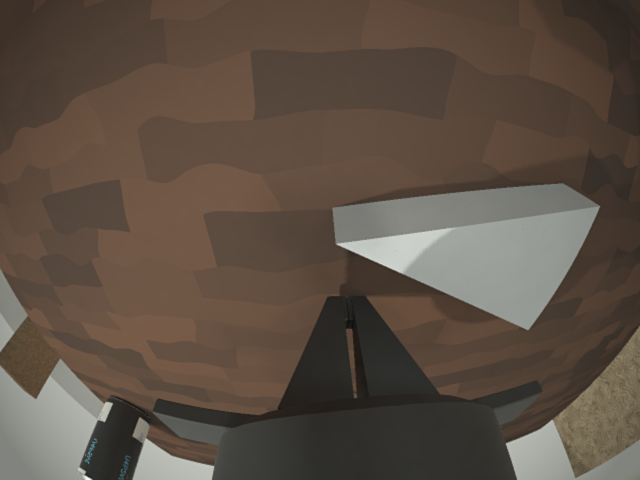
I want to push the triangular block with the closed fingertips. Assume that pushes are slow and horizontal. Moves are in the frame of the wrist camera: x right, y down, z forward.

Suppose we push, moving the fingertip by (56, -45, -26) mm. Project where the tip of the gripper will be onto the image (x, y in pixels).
(483, 200)

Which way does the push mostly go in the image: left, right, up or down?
right

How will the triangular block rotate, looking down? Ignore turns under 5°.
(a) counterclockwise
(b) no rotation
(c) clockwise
c
